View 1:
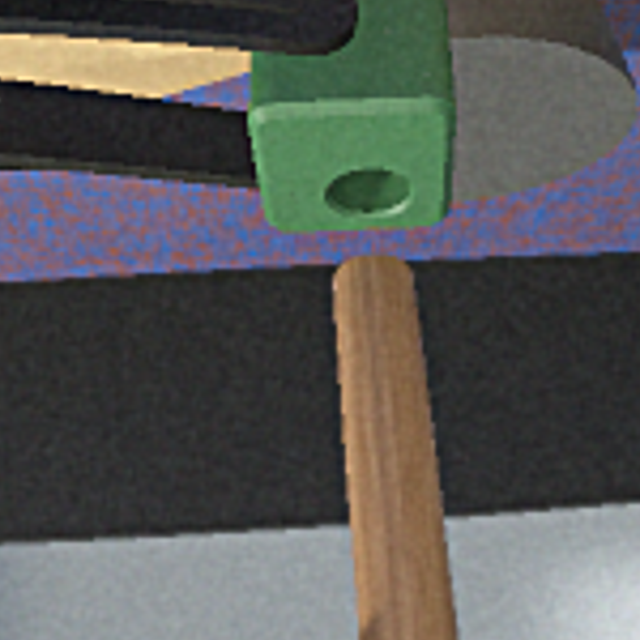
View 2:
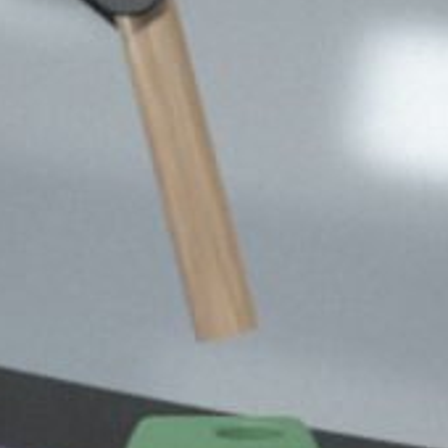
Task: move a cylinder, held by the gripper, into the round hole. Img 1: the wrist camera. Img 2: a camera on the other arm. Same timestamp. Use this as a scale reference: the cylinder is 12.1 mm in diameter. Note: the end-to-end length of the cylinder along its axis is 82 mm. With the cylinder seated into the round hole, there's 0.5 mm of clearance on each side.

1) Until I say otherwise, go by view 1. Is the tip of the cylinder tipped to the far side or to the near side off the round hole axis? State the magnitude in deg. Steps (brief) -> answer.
If it were straight, the cylinder would be seen about 61° from end-on
It's seen about 47° from end-on
Its back end leans 61 - 47 = 14° to the near side, so its tip points to the far side
Answer: 14 deg to the far side
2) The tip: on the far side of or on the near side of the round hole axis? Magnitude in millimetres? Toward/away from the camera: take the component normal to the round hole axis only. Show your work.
View 1: tip at (373, 281), round hole at (369, 194)
View 2: tip at (227, 334), round hole at (250, 430)
Let g be the gap along the axis, d the offset away from view 1's camera, and s the offset to the right in view 1
s ≈ 0.0 mm
In view 1 it looks 13.1 mm out along the axis: 0.83 g + 0.55 d = 13.1
In view 2 it looks -4.5 mm across the axis (right is positive): 1.0 d - 0.04 s = -4.5
Solving: g = 18.8 mm, d = -4.5 mm
Answer: 4.5 mm to the near side
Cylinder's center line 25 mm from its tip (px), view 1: (386, 412)
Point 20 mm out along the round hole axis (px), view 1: (374, 303)
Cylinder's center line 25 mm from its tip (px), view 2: (195, 206)
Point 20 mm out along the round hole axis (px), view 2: (251, 327)
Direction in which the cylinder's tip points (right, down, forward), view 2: [0.24, 0.97, 0.04]
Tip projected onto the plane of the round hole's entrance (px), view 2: (227, 430)
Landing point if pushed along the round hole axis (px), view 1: (369, 179)
